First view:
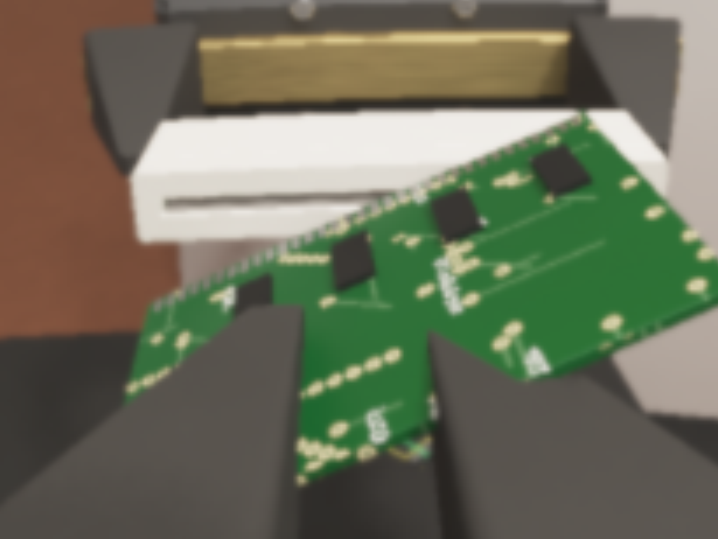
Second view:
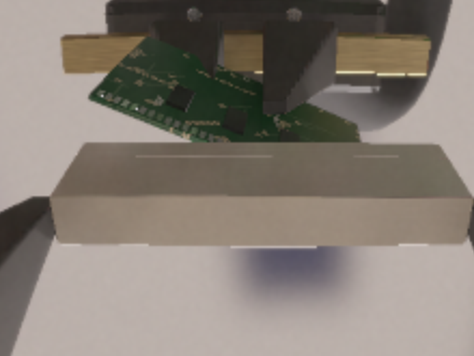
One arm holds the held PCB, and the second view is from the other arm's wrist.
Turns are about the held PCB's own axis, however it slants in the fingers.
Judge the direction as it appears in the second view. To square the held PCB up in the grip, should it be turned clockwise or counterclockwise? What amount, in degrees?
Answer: Counterclockwise, 23°
